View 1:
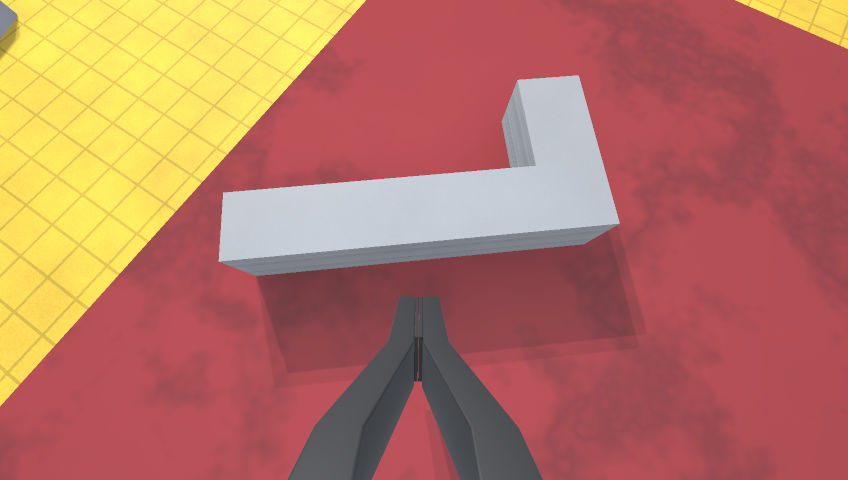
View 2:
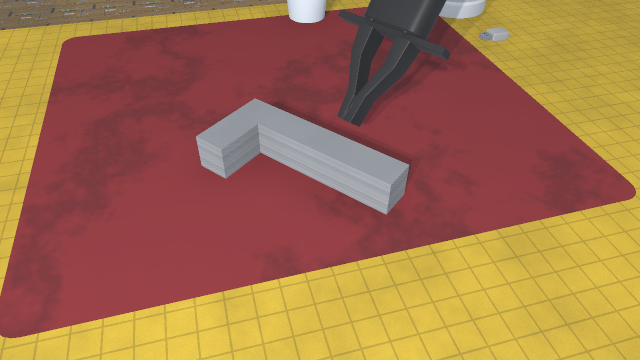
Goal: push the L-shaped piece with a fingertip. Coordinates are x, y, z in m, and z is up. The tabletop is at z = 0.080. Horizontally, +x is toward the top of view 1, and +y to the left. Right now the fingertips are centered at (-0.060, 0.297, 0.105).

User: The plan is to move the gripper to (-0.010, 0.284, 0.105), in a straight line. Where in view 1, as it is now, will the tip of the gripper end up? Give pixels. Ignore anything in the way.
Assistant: (449, 197)

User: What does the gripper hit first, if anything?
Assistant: The L-shaped piece
